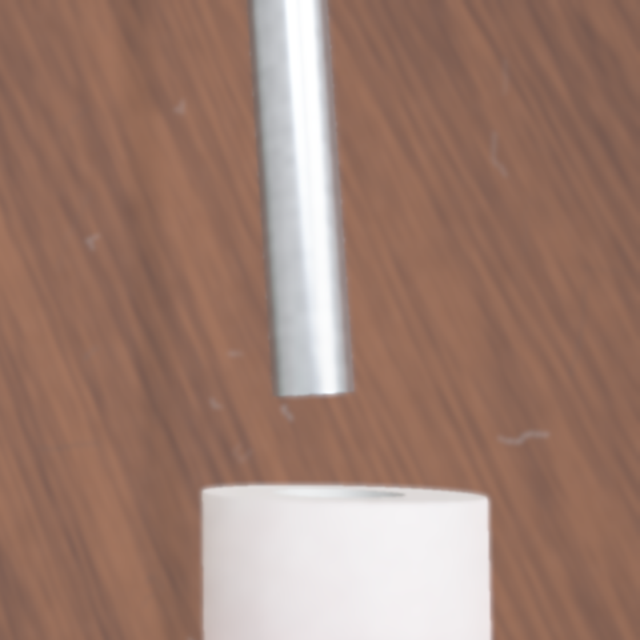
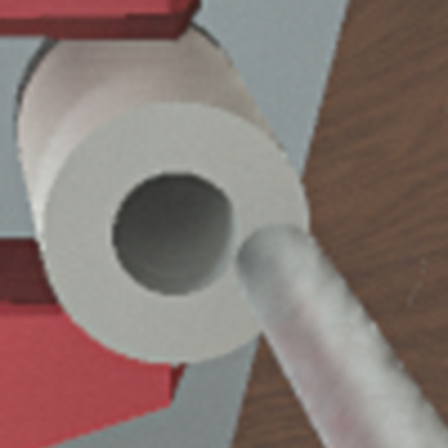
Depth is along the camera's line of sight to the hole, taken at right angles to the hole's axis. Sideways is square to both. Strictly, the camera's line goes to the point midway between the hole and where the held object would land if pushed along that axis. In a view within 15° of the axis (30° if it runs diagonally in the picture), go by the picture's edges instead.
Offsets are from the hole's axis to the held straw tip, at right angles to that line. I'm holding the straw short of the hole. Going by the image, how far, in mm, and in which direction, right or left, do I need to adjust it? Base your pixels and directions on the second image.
5.1 mm, left

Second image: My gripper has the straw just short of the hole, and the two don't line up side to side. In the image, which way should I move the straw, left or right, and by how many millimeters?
Left, 5.1 mm

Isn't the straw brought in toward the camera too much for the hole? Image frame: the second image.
No

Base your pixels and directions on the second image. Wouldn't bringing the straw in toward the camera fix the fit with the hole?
Yes

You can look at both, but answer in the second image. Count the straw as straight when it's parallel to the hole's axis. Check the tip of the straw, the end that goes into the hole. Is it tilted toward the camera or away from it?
Away from it

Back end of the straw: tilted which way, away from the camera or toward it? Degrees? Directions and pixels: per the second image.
Toward the camera, 3°
